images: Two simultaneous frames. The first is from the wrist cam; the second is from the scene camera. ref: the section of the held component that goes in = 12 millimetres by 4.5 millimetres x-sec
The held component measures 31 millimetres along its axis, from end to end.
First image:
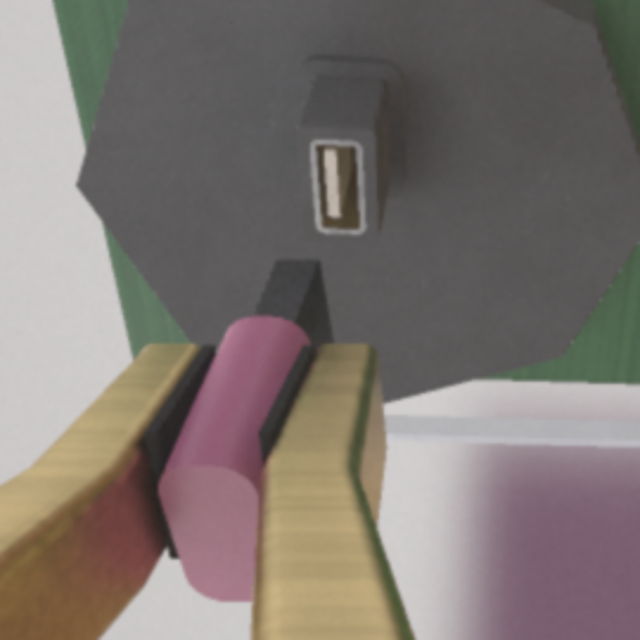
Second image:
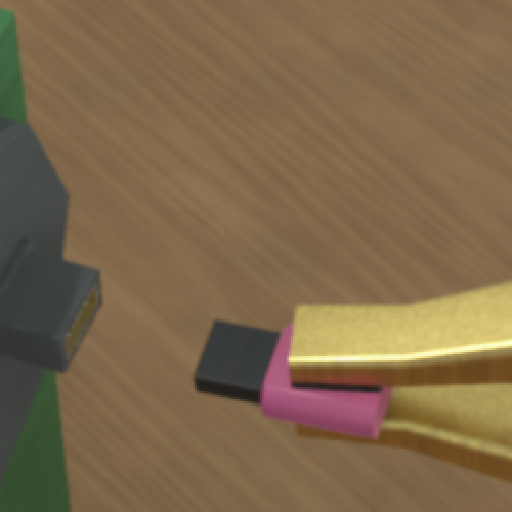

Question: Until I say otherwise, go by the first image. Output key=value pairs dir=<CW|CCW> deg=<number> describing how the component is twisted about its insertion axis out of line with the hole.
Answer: dir=CCW deg=5.0
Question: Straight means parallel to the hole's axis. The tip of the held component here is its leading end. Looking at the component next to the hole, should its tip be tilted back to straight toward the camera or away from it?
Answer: Its tip should be tilted back toward the camera.
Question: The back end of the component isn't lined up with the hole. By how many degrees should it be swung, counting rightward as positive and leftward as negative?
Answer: +3.5°
